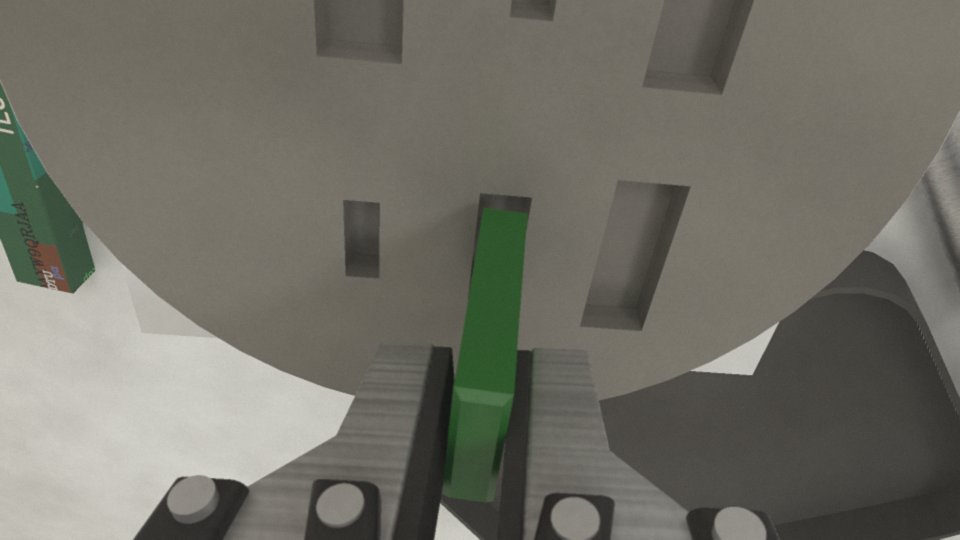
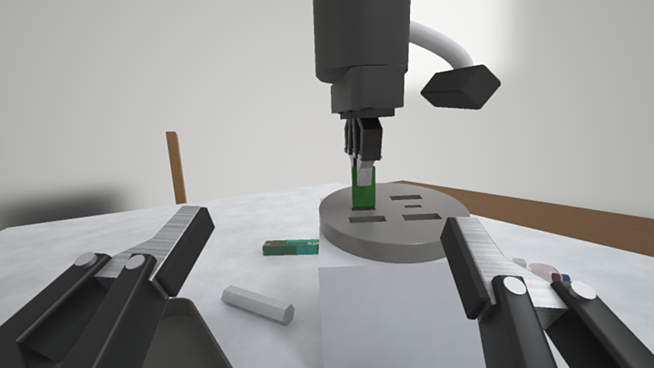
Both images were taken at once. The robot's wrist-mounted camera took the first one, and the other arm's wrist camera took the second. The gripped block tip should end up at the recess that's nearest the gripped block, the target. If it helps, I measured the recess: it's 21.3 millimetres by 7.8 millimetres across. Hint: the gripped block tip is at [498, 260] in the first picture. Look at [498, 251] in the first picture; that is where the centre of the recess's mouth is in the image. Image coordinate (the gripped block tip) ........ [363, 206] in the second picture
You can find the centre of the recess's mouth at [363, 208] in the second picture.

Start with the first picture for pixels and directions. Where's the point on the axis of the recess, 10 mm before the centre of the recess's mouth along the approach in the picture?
[499, 293]
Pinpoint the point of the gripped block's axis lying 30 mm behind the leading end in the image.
[479, 410]
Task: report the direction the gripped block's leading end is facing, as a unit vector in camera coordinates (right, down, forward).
[0.09, -0.62, 0.78]
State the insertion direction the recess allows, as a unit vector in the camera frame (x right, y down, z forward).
[0.00, -0.63, 0.77]
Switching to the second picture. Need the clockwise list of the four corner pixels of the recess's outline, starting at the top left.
[351, 207], [374, 206], [376, 209], [352, 210]
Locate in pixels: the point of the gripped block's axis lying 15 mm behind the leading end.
[363, 190]
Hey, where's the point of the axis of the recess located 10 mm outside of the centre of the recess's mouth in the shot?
[363, 198]
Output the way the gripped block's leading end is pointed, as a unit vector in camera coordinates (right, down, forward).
[0.04, 0.97, 0.23]
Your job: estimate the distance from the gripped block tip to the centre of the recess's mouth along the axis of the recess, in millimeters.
2.3 mm
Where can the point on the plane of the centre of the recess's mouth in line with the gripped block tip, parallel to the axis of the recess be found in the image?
[363, 208]
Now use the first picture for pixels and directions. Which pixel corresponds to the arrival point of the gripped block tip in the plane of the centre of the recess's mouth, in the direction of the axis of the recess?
[498, 251]
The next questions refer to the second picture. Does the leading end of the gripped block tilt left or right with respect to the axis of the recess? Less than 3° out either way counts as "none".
none
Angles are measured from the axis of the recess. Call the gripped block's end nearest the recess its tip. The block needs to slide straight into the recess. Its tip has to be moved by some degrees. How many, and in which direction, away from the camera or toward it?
5 degrees, away from the camera.
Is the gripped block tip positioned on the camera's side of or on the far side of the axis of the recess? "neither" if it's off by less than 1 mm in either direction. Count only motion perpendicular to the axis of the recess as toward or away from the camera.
neither
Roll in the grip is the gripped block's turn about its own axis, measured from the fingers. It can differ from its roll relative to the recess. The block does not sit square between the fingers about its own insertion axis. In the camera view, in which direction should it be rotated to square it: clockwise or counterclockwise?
Counterclockwise
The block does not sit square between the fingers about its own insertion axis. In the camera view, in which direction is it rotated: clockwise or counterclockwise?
Clockwise
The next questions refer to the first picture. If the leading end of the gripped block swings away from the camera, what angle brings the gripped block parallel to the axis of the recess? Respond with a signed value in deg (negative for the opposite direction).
-1
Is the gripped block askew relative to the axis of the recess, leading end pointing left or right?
Right
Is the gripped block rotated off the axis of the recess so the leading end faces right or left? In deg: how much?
Right, 5°
